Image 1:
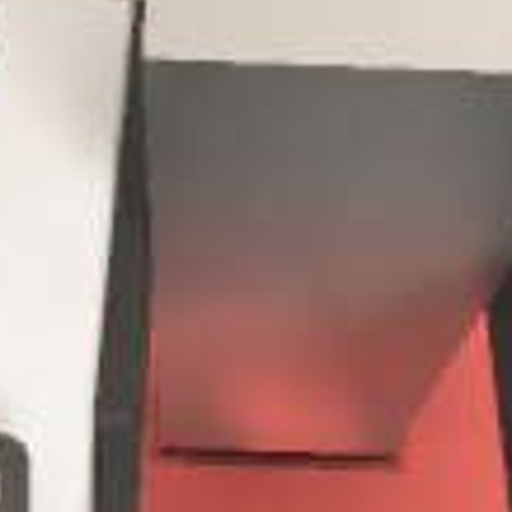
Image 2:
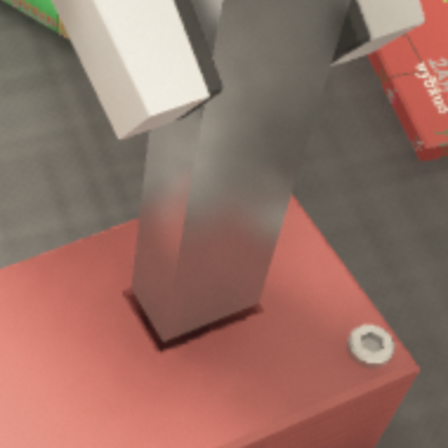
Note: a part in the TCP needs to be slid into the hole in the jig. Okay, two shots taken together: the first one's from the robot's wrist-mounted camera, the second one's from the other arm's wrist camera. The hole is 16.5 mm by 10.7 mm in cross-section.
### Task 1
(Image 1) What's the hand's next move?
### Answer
It's lined up and straight, so slide it straight in.
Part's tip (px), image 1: (278, 373)
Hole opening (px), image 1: (280, 375)
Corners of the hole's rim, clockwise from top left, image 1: (169, 294), (394, 302), (395, 460), (160, 452)
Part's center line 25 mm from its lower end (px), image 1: (296, 300)
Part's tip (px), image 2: (194, 295)
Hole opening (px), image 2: (192, 301)
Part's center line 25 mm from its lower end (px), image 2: (216, 189)
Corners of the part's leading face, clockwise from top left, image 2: (131, 288), (224, 251), (258, 303), (163, 341)
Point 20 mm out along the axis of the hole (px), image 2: (209, 220)
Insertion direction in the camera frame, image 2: [-0.01, 0.54, 0.84]
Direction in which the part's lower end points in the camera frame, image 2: [-0.01, 0.54, 0.84]
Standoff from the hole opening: 1 mm
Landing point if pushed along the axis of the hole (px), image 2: (193, 300)
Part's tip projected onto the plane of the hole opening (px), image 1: (277, 377)
